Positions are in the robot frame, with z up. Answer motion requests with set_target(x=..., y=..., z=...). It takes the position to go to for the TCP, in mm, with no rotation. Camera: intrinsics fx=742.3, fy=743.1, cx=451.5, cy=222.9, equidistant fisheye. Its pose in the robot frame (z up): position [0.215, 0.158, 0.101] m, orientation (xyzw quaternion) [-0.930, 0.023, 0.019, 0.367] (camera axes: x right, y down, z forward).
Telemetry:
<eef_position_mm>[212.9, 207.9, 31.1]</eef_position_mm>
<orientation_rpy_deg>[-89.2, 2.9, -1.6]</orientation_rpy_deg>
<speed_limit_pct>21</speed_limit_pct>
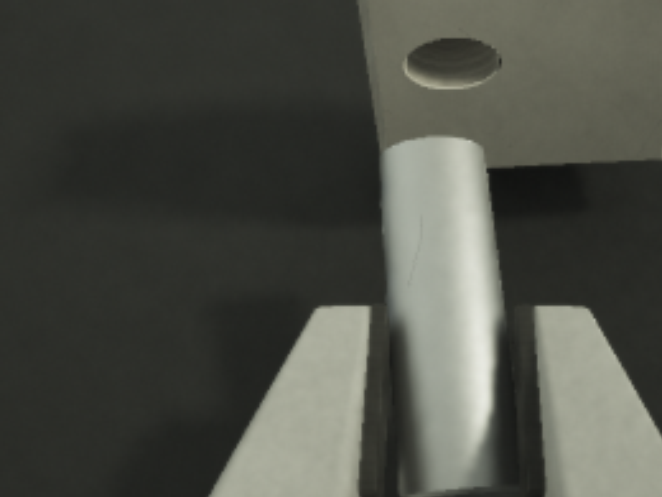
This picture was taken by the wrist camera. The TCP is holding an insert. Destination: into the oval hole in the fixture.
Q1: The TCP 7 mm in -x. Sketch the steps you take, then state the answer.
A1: Now at [212.9, 207.9, 31.1]
Move by [-7.0, 0.0, 0.0]
x: 212.9 - 7.0 = 205.9
y: 207.9 + 0.0 = 207.9
z: 31.1 + 0.0 = 31.1
Final answer: set_target(x=205.9, y=207.9, z=31.1)

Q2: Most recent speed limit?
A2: 21%

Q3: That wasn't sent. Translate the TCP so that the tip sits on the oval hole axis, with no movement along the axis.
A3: set_target(x=216.3, y=207.9, z=32.1)
